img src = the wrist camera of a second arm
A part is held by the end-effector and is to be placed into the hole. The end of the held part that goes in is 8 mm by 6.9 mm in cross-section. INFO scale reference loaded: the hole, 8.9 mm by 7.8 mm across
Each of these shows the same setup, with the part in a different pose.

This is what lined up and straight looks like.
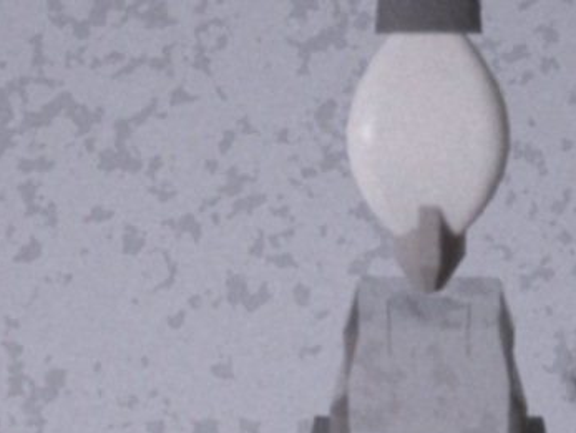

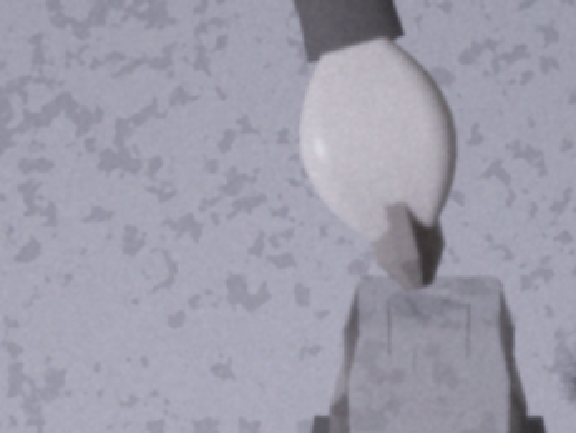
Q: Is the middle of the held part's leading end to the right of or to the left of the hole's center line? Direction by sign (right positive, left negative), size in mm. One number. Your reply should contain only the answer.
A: -1

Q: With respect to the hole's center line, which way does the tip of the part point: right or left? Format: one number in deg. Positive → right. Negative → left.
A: 14.5

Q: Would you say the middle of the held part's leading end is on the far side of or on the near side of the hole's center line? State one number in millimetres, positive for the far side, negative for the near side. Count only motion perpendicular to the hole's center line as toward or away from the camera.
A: 2

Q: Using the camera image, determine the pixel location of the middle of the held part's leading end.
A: x=419, y=286

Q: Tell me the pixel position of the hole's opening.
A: x=428, y=299

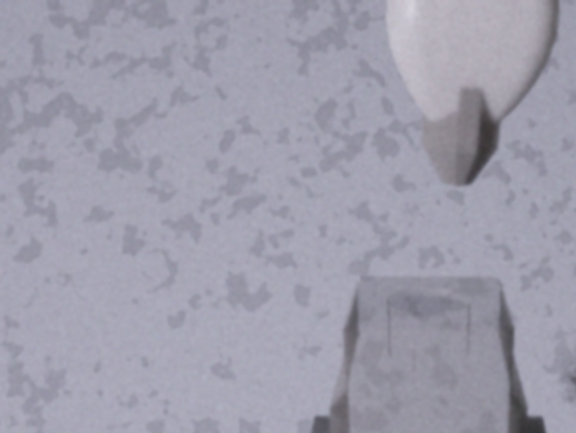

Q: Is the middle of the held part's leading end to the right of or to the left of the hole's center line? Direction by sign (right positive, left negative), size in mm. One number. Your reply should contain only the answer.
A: 2

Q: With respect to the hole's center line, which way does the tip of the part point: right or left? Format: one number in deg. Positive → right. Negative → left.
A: -3.9

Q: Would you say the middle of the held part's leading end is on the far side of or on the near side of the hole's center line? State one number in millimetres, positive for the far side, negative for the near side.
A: 1

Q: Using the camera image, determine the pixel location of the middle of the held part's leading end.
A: x=456, y=182

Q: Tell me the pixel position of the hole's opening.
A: x=428, y=299

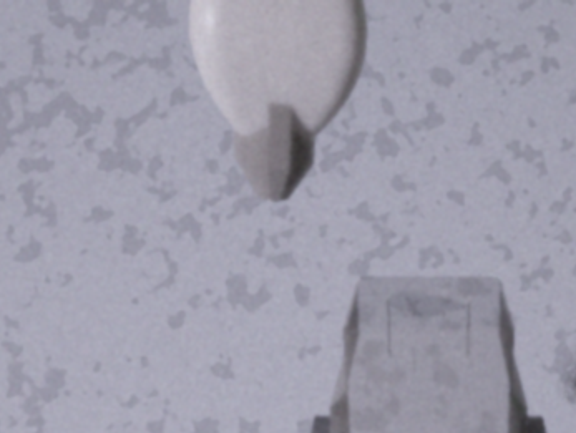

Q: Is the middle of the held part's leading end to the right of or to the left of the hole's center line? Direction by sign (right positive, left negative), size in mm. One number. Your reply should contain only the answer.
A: -14

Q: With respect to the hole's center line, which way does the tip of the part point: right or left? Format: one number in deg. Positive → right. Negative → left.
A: -6.1

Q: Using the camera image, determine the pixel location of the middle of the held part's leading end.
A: x=273, y=196

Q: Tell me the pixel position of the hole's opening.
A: x=428, y=299

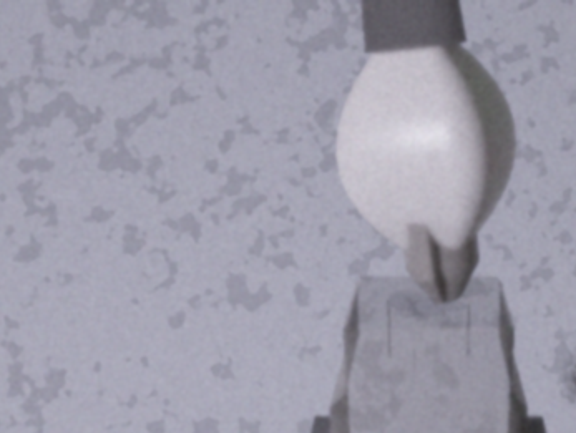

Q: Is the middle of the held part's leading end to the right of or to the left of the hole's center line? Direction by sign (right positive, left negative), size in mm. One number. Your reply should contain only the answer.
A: 2

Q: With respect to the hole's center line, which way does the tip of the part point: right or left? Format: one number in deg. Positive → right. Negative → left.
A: 7.4

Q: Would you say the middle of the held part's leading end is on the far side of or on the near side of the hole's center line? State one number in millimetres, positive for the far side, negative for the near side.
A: 0

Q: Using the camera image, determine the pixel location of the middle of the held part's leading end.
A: x=446, y=296

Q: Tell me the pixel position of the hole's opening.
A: x=428, y=299

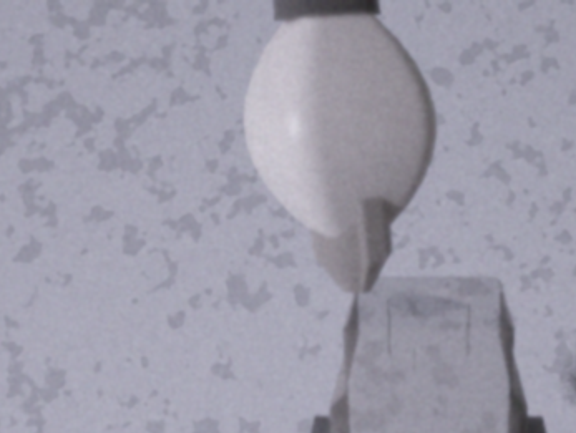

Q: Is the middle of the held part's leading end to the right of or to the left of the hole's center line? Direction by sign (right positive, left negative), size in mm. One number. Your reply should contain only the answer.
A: -7

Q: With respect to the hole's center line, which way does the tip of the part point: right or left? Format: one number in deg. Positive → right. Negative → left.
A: 3.6

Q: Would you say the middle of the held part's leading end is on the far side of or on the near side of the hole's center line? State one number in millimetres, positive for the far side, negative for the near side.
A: -4

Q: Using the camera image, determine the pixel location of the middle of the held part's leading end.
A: x=356, y=288

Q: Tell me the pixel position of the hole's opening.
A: x=428, y=299

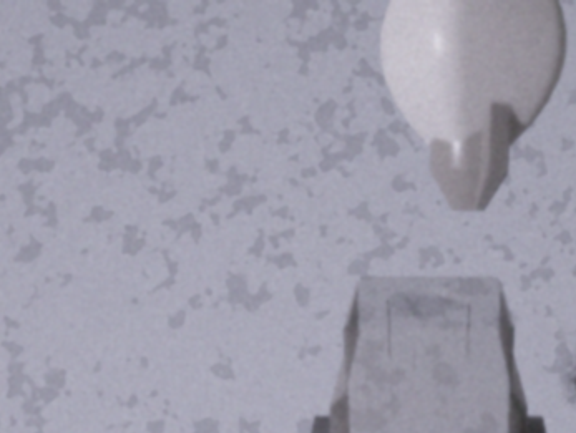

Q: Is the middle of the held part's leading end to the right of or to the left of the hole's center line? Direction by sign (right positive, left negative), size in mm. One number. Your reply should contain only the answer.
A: 3

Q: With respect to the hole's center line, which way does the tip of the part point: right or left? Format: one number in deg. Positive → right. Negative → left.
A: -0.8

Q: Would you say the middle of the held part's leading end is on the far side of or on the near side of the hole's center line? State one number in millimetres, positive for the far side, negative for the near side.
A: -2

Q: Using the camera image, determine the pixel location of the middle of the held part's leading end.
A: x=467, y=210

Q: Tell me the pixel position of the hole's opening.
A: x=428, y=299
